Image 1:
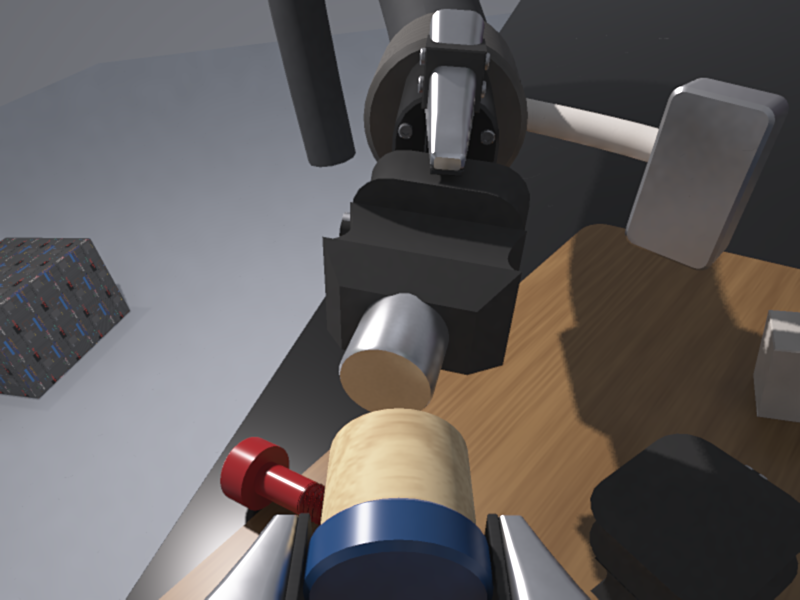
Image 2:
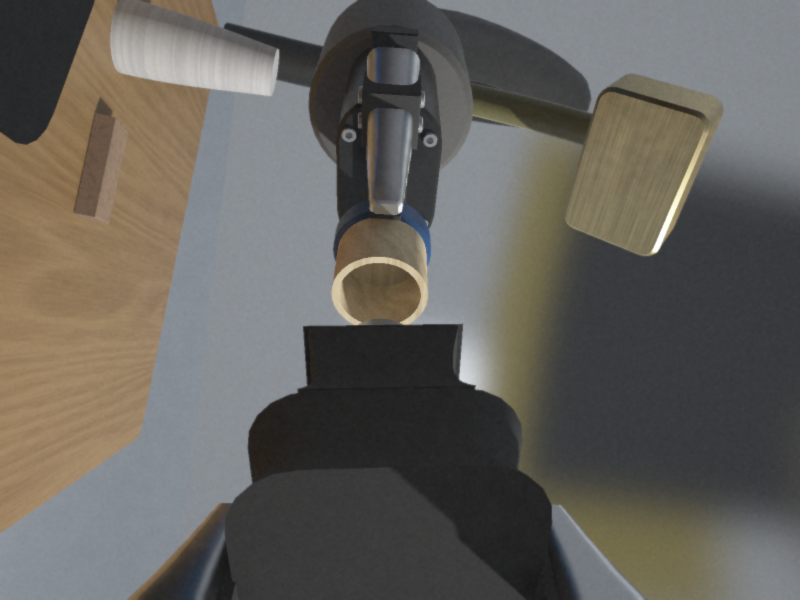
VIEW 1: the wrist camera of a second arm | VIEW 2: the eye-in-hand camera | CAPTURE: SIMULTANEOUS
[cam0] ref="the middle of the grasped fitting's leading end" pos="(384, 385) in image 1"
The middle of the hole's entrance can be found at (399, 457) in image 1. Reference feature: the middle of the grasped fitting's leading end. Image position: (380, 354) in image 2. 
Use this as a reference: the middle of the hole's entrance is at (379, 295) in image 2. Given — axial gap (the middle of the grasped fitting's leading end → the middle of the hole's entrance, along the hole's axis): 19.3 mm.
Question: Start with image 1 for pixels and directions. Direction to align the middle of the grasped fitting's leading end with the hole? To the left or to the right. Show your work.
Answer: Leading end at (384, 385), hole at (399, 457)
Gap along the axis ≈ 19.3 mm
Pushed straight in, it lands at (382, 454)
Its miss has a component of 17.0 px to the left
Scale that way ≈ 5.18 px/mm
Offset = 17.0 / 5.18 = 3.3 mm
Answer: Right

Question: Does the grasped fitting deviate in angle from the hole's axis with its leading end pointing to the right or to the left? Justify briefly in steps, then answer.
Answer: Leading end at (384, 385)
50 mm back along its center line: (432, 260)
If it were straight, that would be at (388, 264)
The difference has a component of 43.0 px to the right
At about 3.5 px/mm, that's 43.0 / 3.5 = 12.3 mm
Its back end leans asin(12.3 / 50) = 14° that way, so its leading end points to the left
Answer: Left

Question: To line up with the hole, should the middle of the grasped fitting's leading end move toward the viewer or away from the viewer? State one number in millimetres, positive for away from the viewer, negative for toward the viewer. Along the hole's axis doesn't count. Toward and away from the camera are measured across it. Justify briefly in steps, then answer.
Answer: Image 1: leading end at (384, 385), hole at (399, 457)
Image 2: leading end at (380, 354), hole at (379, 295)
Let g be the gap along the axis, d the offset away from image 1's camera, and s the offset to the right in image 1
s ≈ -3.3 mm
In image 1 it looks 15.4 mm out along the axis: 0.77 g - 0.64 d - 0.01 s = 15.4
In image 2 it looks 0.9 mm across the axis (right is positive): -1.0 d - 0.02 s = 0.9
Solving: g = 19.3 mm, d = -0.8 mm
Answer: +0.8

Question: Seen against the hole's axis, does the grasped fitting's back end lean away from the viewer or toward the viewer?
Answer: Toward

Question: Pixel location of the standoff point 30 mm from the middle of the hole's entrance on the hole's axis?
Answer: (399, 356)

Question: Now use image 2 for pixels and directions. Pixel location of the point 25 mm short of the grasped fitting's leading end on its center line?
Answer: (382, 413)

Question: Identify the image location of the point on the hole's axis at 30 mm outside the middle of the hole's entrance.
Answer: (375, 376)

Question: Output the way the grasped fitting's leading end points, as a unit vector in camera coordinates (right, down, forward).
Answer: [-0.06, -0.45, 0.89]

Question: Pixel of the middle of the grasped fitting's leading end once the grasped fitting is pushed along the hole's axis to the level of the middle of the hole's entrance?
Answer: (382, 304)

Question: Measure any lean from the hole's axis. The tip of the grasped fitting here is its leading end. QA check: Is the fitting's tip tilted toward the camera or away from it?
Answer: The tip is tilted 14° away from the camera.
